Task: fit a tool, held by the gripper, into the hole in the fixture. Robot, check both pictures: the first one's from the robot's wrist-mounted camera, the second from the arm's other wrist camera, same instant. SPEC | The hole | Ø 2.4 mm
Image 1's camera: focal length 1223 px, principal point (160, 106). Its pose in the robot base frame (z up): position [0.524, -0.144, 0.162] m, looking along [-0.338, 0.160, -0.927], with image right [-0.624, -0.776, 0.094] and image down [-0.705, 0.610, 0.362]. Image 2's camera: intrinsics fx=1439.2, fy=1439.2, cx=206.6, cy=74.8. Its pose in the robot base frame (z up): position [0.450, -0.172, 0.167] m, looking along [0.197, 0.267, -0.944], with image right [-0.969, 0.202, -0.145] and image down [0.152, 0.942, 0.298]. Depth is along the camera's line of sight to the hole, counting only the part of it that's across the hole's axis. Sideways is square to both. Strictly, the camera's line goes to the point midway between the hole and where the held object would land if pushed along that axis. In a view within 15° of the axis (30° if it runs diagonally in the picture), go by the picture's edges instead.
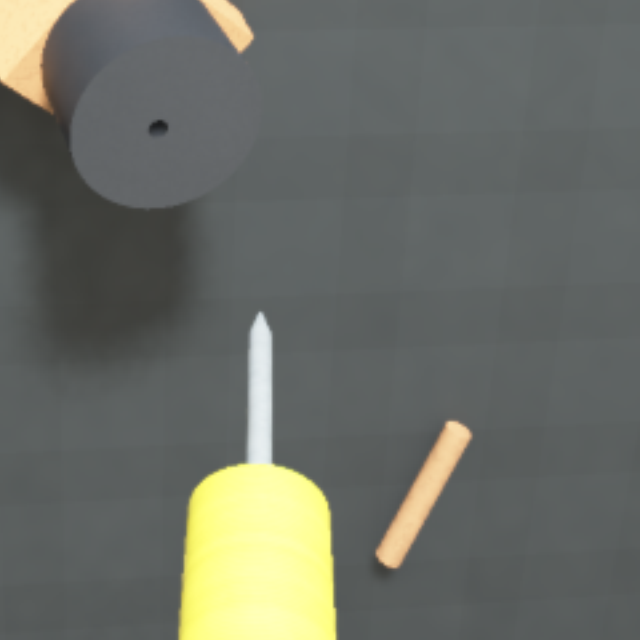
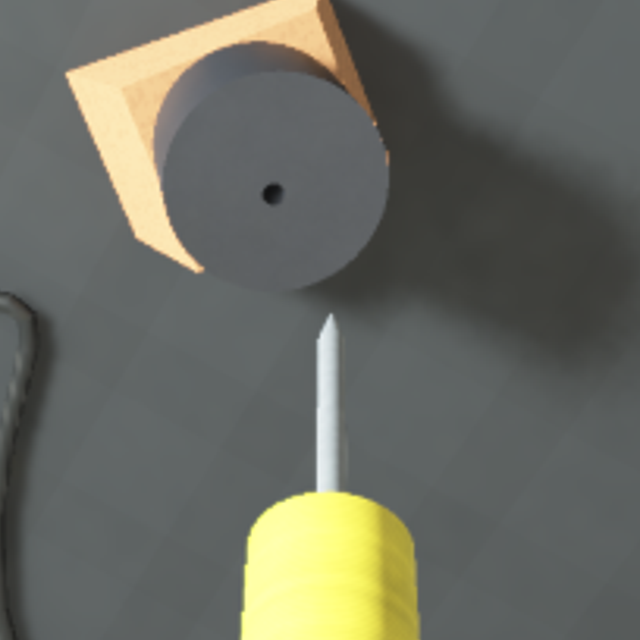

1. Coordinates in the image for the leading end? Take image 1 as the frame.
(260, 313)

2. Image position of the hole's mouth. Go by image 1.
(158, 129)

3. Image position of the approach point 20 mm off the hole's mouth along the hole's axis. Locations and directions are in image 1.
(213, 229)

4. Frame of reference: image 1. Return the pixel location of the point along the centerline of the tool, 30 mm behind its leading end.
(257, 582)

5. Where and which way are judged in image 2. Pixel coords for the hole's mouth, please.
(273, 194)

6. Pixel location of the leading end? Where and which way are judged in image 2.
(332, 315)

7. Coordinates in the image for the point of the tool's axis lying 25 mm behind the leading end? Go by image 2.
(330, 567)

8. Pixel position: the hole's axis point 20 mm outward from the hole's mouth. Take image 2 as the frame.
(305, 259)

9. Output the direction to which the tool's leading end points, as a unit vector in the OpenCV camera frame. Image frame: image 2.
[0.08, -0.51, 0.86]

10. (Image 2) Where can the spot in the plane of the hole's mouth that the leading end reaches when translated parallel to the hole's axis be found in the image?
(272, 193)

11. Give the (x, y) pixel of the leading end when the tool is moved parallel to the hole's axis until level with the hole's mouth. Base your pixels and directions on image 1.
(158, 128)

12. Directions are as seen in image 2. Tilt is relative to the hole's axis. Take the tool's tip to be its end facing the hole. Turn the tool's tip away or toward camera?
away
